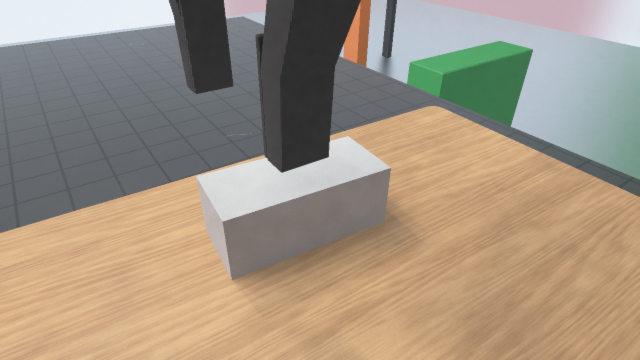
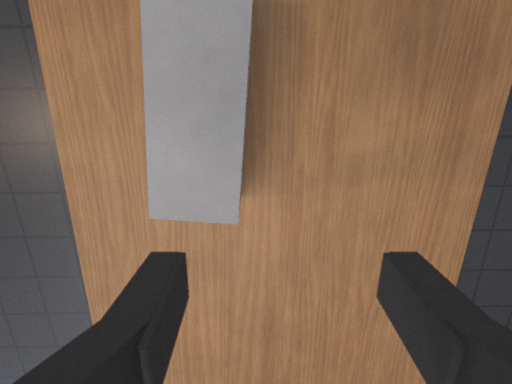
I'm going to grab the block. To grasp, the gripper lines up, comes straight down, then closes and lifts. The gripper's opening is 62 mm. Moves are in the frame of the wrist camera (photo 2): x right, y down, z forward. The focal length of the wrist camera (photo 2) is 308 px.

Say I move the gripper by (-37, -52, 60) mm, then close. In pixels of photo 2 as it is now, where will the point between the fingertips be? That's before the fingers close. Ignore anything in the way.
(201, 142)

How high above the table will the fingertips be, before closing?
24 mm

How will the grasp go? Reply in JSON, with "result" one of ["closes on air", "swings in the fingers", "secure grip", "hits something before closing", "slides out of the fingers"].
{"result": "secure grip"}

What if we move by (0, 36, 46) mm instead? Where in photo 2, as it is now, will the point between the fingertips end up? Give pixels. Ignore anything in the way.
(274, 324)

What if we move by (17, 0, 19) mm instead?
(324, 261)

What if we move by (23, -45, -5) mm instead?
(361, 133)

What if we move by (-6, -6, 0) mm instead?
(264, 257)
